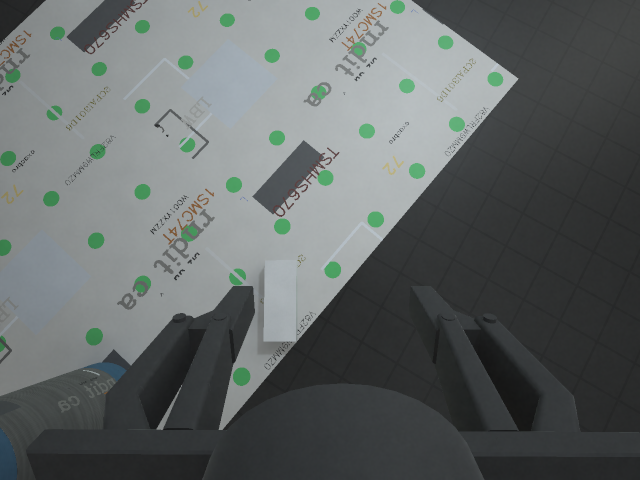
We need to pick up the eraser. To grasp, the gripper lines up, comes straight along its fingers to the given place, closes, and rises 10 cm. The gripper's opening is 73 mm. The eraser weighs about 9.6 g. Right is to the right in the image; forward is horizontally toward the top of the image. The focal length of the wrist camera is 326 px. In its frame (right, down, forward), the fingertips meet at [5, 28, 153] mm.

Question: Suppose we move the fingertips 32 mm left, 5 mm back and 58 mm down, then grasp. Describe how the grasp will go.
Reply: It's held firmly, and lifts cleanly.

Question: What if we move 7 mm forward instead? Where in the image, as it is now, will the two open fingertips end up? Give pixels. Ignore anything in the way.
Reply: [254, 284] and [408, 284]

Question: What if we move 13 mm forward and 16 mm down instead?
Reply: [261, 273] and [400, 273]

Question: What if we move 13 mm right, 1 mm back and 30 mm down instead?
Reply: [288, 299] and [418, 299]
